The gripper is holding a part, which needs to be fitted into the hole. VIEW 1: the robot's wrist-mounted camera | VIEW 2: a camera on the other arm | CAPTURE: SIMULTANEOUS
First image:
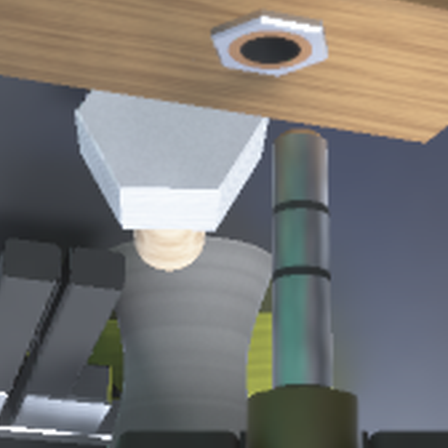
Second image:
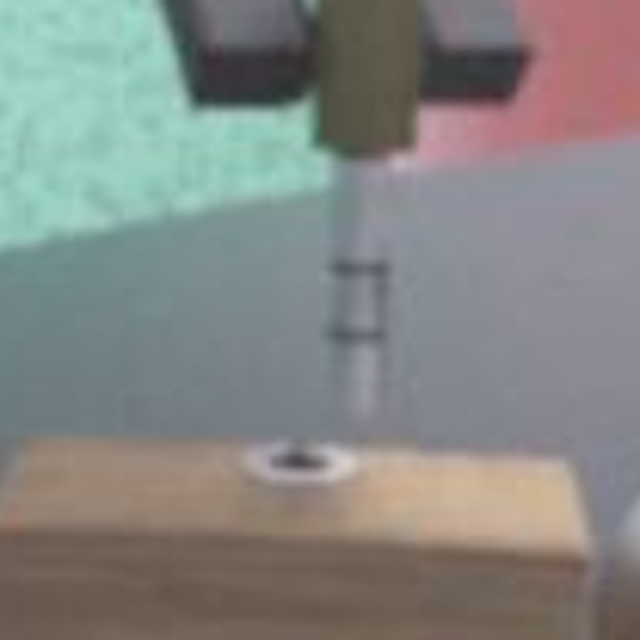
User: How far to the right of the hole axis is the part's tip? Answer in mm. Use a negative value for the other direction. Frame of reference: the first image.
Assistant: 3.2
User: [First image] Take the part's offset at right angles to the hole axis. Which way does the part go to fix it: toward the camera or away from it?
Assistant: Toward the camera, 7.5 mm.
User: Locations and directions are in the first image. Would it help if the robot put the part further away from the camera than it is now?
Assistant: No
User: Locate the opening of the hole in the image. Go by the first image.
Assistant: [270, 50]
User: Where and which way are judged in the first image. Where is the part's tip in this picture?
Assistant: [299, 136]
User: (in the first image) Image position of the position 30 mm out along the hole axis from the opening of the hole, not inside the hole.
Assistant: [272, 309]
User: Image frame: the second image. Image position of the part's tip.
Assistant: [353, 413]
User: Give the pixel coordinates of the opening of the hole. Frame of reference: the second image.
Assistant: [300, 461]
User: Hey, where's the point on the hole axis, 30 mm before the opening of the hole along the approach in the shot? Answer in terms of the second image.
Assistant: [310, 204]
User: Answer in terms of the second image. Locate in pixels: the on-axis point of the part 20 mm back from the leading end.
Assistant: [359, 237]
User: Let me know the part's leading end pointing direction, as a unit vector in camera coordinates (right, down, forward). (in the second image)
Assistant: [-0.03, 0.91, 0.42]
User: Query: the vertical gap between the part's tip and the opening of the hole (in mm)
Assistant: 7.5
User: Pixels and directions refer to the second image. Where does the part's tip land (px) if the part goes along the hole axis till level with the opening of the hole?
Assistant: [350, 477]
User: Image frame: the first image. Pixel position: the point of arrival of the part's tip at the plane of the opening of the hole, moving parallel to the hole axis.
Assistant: [298, 78]
